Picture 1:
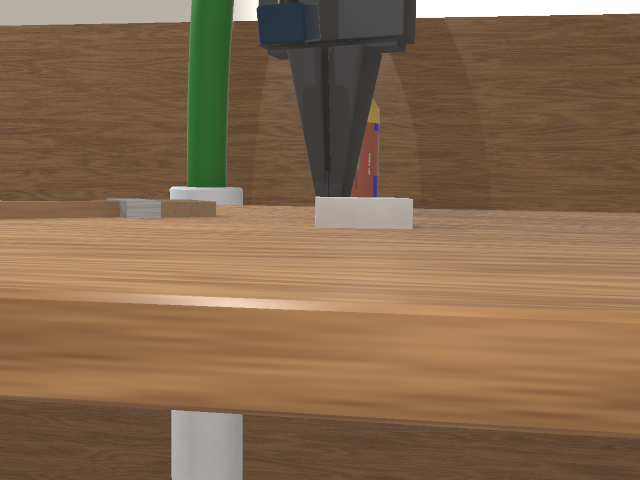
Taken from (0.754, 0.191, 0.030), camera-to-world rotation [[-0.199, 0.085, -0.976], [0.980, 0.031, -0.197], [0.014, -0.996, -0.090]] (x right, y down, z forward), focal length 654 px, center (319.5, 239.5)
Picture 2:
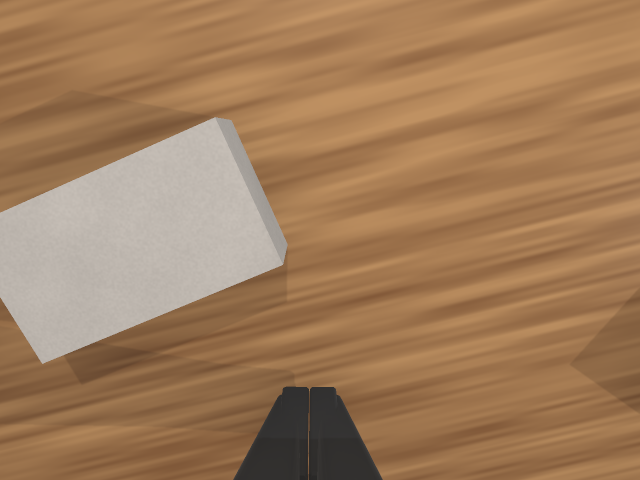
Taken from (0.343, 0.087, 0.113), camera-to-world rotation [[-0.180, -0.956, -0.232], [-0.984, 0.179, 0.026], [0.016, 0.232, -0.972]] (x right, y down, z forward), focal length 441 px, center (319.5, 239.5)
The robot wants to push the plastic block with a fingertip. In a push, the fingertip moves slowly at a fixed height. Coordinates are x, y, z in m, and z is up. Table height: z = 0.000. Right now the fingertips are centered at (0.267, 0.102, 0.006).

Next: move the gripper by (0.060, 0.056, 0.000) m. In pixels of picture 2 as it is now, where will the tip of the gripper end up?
(43, 249)

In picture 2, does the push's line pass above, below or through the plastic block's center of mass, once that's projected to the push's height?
Below it

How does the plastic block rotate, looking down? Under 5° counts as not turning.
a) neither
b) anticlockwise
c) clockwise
c
